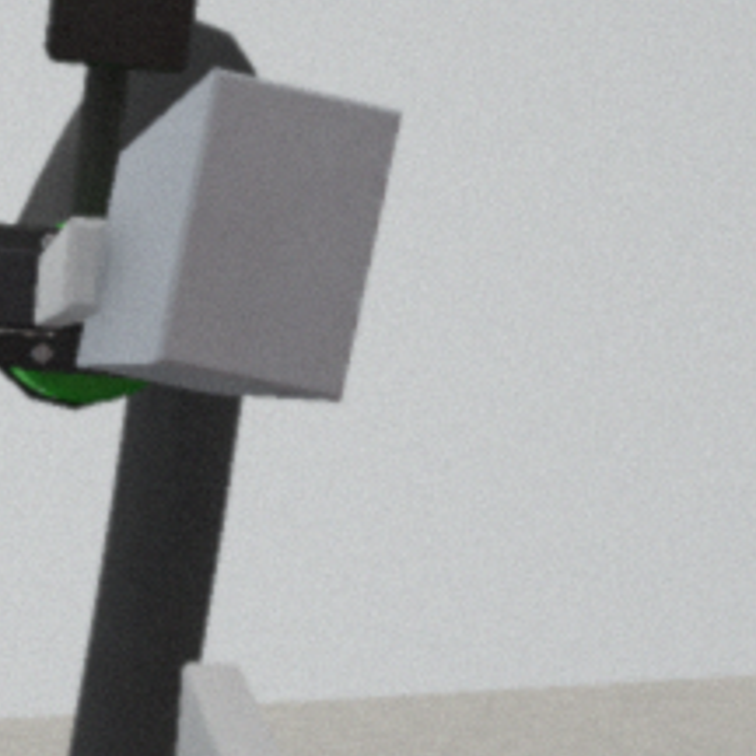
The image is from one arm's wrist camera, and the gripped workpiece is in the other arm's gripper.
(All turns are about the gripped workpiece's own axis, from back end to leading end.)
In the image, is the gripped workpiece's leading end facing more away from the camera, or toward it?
Toward
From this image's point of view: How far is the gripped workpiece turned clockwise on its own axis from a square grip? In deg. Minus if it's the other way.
7
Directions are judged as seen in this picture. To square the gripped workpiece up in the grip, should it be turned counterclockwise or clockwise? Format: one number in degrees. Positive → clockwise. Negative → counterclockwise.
-7
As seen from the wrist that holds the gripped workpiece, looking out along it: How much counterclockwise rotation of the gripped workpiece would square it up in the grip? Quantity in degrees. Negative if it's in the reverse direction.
-7
